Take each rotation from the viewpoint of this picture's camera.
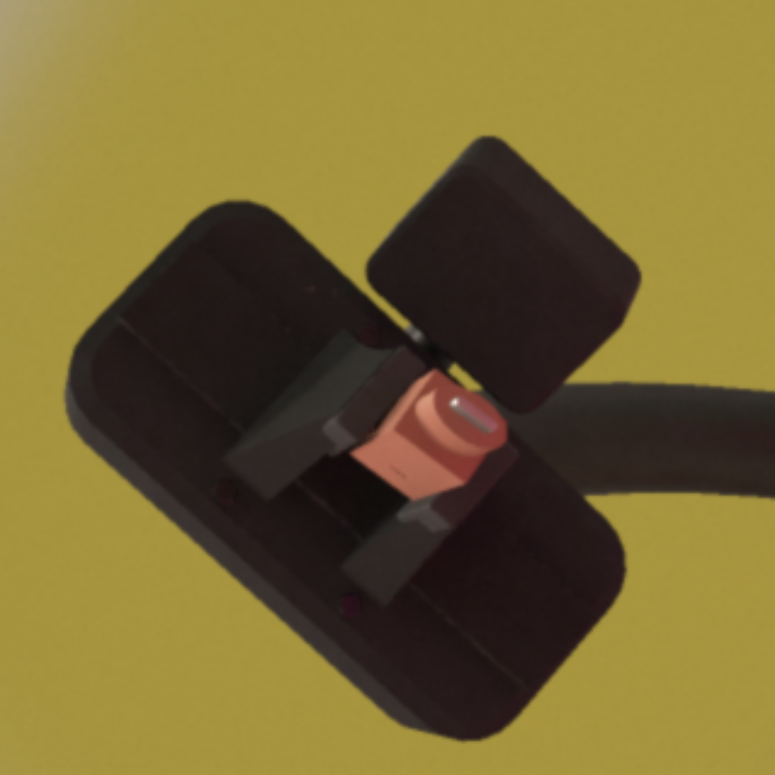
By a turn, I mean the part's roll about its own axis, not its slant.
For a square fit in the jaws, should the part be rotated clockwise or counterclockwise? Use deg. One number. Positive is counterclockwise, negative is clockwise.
-6.3
